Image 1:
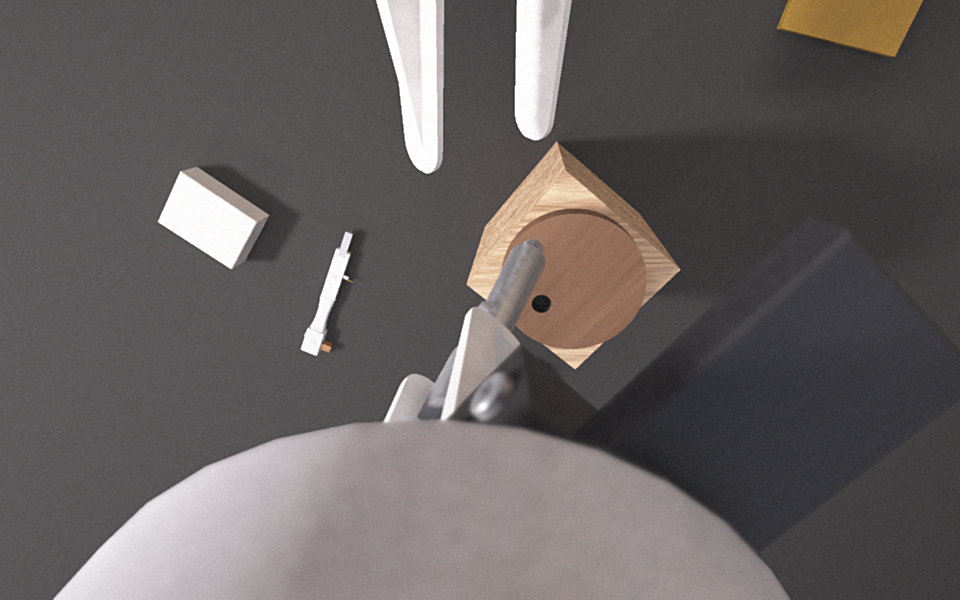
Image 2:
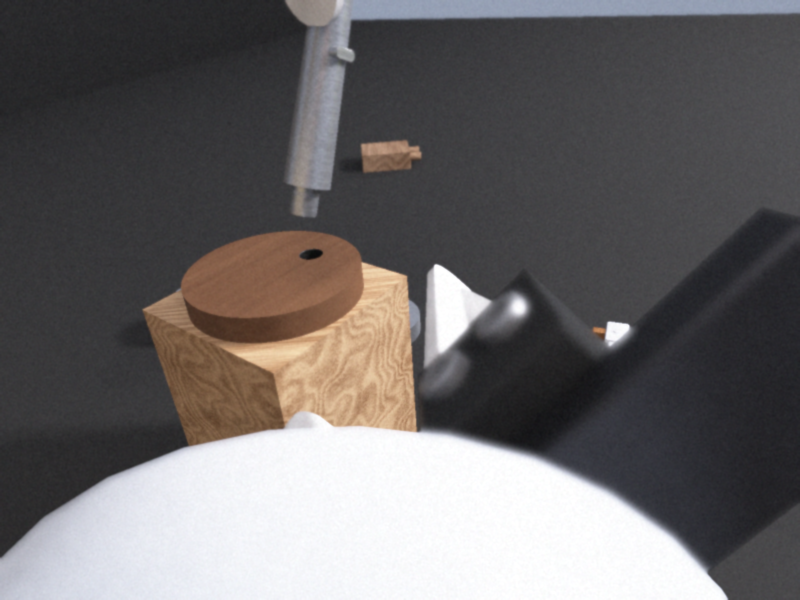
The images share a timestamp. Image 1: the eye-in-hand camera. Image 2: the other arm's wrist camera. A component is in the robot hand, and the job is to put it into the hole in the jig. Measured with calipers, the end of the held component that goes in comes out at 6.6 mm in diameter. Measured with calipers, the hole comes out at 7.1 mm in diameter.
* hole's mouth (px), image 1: (541, 303)
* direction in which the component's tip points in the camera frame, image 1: [0.34, -0.59, 0.73]
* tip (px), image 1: (533, 247)
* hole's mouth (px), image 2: (311, 254)
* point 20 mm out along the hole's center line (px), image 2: (301, 192)
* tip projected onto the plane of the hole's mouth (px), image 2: (316, 303)
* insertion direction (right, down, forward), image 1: [0.10, -0.39, 0.92]
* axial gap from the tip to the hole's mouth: 25.6 mm
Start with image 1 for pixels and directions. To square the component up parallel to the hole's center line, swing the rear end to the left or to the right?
right
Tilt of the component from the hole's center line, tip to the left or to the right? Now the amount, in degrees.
15° right
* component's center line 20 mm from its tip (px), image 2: (314, 130)
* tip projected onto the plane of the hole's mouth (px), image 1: (533, 226)
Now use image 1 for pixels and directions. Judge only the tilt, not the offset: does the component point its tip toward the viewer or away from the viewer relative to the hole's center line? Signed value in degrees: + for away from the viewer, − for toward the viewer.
-15
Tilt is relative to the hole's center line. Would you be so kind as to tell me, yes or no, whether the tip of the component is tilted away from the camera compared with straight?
No
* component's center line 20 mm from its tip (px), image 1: (514, 284)
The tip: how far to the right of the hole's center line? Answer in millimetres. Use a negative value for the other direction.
-2.5
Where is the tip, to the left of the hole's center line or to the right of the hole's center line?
left
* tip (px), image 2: (302, 214)
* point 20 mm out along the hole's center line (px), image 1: (542, 327)
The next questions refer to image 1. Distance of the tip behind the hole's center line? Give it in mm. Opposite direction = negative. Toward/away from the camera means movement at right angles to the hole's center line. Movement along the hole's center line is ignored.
-29.8
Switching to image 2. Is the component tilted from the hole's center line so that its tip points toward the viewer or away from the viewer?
toward
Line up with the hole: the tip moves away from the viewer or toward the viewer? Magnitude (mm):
29.9 mm away
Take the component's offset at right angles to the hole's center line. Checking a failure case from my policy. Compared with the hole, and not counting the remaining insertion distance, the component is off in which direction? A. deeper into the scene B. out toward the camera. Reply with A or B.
B
